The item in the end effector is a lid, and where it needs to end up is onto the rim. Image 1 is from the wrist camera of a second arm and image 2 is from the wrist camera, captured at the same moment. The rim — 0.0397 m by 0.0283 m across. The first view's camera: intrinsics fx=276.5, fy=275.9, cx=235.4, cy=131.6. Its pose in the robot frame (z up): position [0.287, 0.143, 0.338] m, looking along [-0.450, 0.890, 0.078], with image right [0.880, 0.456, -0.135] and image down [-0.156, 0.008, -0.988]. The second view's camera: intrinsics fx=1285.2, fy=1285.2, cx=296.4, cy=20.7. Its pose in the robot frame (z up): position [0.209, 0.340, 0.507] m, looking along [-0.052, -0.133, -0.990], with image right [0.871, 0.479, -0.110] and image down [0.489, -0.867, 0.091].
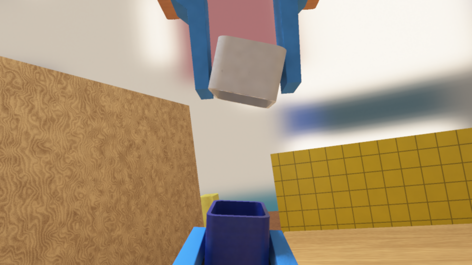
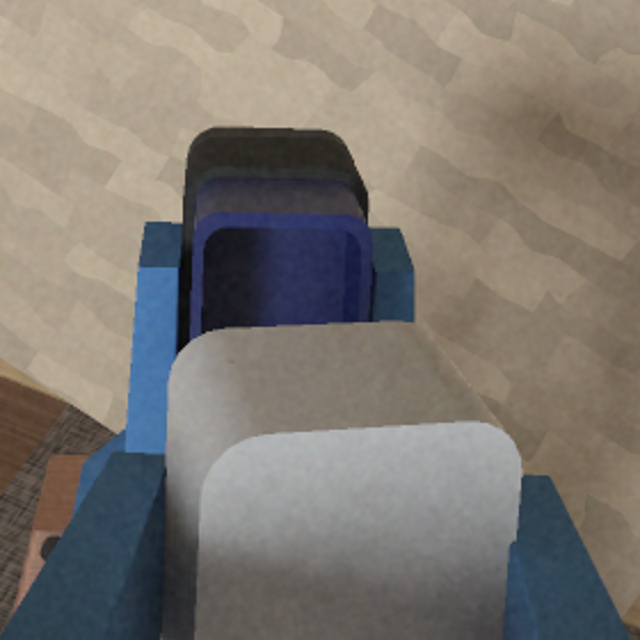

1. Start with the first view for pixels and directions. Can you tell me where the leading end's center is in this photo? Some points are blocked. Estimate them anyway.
[241, 99]
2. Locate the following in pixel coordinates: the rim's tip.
[238, 207]
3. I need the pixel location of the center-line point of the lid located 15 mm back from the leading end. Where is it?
[247, 71]
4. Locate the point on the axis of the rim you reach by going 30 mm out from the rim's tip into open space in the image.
[240, 148]
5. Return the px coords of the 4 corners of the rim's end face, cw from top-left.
[214, 199], [263, 201], [270, 218], [205, 215]
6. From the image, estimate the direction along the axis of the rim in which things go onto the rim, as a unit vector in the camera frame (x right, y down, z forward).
[-0.03, 1.00, -0.07]
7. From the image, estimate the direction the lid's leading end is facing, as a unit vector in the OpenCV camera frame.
[-0.20, 0.98, 0.01]
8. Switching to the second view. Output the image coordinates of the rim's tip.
[279, 335]
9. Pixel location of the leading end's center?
[301, 499]
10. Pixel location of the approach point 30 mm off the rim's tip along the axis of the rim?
[289, 412]
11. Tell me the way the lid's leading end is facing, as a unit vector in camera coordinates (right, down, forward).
[-0.22, -0.18, 0.96]
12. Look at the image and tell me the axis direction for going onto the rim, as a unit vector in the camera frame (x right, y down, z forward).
[-0.06, -0.10, 0.99]
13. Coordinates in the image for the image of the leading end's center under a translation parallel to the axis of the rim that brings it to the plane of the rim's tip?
[279, 335]
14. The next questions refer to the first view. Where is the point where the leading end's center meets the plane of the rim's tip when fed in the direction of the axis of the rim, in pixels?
[238, 207]
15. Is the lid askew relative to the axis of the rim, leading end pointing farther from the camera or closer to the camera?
farther
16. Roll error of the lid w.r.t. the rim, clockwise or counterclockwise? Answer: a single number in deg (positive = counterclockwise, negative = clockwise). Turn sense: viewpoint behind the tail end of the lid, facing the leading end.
0
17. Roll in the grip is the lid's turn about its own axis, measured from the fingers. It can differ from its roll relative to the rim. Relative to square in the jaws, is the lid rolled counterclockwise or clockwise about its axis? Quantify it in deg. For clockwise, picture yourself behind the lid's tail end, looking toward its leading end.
1 degree clockwise
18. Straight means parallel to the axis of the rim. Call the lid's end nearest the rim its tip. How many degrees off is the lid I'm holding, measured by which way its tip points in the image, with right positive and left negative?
-10°
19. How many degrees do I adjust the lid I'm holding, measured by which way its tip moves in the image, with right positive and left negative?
10°
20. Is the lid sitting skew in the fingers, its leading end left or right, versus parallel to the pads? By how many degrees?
15 degrees left
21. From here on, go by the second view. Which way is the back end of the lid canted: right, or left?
It's canted right.
